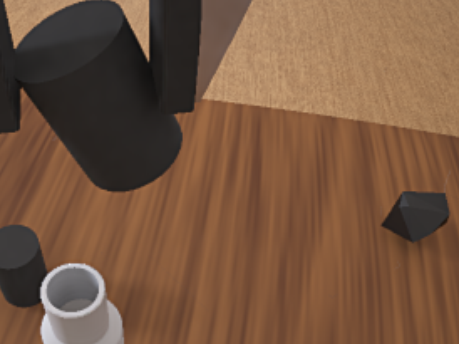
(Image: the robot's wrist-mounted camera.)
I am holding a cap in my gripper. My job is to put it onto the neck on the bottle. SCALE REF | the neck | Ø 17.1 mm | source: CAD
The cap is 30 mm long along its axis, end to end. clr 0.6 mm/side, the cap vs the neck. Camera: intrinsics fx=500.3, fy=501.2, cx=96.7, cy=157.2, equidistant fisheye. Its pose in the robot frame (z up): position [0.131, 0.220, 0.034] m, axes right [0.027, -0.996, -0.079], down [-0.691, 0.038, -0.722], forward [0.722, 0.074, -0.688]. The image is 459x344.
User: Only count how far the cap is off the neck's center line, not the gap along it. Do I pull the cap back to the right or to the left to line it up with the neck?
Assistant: left
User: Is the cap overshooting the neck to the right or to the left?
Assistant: right
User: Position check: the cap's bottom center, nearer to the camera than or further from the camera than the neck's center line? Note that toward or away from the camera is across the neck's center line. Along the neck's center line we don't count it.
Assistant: further
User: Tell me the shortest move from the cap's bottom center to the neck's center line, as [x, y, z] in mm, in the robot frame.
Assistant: [-5.7, 17.0, 0.0]
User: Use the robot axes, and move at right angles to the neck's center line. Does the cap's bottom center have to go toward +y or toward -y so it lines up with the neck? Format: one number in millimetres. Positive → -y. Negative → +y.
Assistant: -17.0
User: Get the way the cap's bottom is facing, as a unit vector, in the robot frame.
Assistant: [0.06, -0.35, -0.93]
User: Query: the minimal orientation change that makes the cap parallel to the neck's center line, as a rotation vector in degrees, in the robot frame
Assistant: [21, 4, 0]
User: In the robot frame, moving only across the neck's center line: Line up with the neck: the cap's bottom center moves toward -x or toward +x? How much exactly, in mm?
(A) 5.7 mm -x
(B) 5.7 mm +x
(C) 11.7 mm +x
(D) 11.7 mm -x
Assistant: A
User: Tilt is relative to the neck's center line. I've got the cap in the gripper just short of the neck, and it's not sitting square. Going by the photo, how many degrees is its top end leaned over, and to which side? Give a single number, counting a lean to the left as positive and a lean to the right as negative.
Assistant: 20.9°
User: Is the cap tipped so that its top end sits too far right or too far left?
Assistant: left
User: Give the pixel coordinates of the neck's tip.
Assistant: [72, 289]
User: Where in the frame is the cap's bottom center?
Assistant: [132, 149]
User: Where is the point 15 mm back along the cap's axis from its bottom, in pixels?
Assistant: [101, 98]
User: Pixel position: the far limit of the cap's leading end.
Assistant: [125, 116]
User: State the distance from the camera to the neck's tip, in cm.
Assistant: 13.3 cm
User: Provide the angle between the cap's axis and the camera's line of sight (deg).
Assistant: 47.0°
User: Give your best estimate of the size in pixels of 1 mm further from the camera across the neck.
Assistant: 3.2
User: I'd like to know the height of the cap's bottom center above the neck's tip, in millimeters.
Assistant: 43.6 mm
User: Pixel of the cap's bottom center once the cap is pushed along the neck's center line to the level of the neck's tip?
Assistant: [137, 269]
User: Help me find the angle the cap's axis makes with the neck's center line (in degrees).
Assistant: 21.0°
